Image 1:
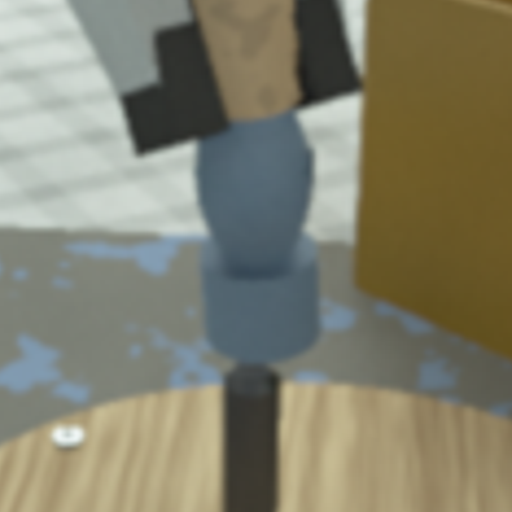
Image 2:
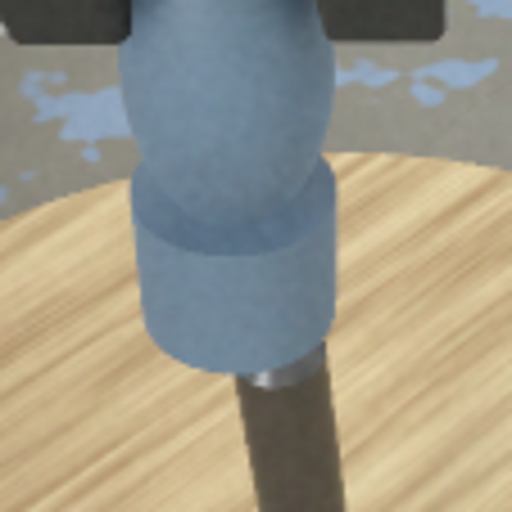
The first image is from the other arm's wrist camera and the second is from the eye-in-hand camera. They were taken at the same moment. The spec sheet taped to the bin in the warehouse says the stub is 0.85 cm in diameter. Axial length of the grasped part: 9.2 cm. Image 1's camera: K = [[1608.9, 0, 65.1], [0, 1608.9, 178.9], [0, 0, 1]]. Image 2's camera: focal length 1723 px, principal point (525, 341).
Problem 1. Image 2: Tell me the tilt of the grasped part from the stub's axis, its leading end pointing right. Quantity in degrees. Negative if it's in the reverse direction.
-4.9
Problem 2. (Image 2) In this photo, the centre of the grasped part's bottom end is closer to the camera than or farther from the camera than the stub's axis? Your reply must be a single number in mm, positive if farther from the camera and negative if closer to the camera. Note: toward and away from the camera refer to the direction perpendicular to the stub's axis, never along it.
0
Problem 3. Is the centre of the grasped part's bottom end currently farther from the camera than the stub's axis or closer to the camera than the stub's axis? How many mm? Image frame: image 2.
0 mm
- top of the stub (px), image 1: (252, 370)
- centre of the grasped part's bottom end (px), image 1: (262, 332)
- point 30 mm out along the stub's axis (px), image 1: (255, 179)
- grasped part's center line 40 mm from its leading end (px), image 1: (246, 75)
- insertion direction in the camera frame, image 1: [0.03, 0.91, 0.41]
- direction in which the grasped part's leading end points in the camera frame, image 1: [0.11, 0.89, 0.45]
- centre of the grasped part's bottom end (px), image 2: (240, 307)
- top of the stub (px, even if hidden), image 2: (276, 341)
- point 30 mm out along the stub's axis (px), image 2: (233, 65)
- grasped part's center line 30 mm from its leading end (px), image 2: (225, 17)
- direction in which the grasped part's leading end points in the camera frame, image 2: [-0.08, 0.70, 0.71]
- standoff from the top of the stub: 5 mm
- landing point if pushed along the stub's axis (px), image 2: (247, 348)
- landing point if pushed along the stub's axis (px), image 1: (262, 363)
